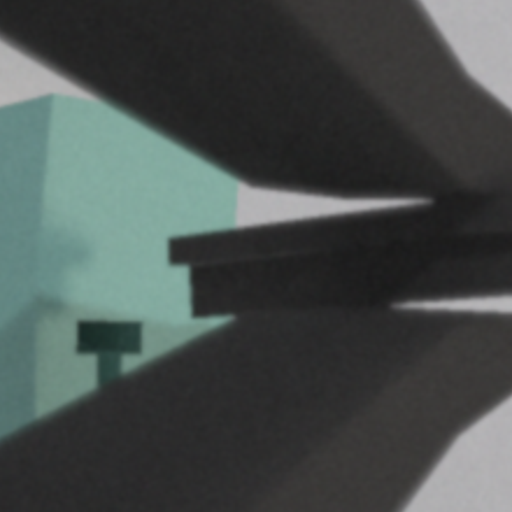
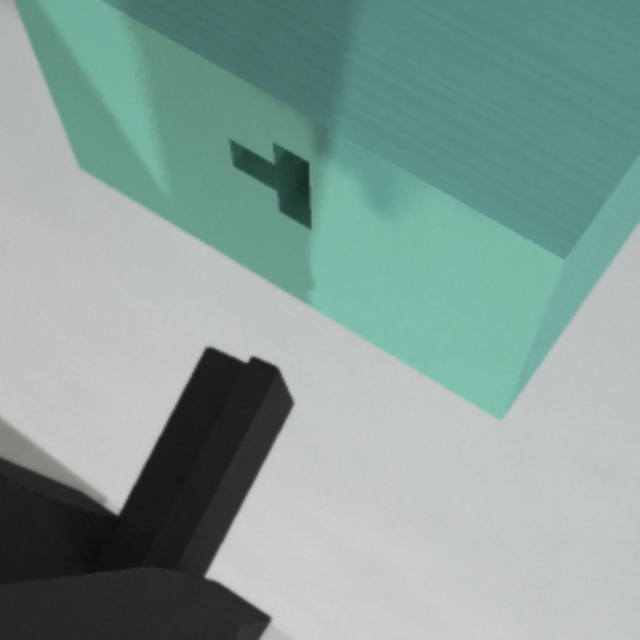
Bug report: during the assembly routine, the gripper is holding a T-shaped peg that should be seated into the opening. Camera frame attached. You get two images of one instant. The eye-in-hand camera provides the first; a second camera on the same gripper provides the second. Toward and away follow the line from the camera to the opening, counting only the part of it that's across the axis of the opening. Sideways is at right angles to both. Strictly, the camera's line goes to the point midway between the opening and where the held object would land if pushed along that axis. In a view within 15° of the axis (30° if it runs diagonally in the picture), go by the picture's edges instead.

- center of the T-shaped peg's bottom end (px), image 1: (195, 278)
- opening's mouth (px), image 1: (109, 360)
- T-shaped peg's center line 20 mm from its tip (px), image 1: (333, 264)
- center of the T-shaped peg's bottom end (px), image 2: (249, 366)
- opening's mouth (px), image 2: (270, 175)
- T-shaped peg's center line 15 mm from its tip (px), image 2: (180, 499)
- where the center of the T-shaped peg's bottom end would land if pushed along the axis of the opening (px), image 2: (358, 223)
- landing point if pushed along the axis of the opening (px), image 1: (109, 273)
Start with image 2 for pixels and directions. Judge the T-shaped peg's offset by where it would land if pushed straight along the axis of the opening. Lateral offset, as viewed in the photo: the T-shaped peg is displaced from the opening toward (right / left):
Right
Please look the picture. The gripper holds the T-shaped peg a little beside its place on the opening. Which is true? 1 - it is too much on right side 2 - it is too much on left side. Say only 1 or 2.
1
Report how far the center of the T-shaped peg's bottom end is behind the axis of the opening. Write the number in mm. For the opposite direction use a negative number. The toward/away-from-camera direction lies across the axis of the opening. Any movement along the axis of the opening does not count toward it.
-5.2
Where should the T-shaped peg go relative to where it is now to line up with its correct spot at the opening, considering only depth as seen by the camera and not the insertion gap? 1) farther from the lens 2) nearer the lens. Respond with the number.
1
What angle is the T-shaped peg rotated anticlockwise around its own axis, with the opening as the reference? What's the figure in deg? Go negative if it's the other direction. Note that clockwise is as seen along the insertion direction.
2
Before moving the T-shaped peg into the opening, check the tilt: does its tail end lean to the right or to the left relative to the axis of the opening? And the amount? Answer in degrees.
10 degrees right
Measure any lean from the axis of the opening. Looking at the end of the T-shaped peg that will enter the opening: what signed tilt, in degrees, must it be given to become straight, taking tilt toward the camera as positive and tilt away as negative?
-5°
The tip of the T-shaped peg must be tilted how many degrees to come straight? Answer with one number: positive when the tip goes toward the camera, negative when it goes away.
-5°
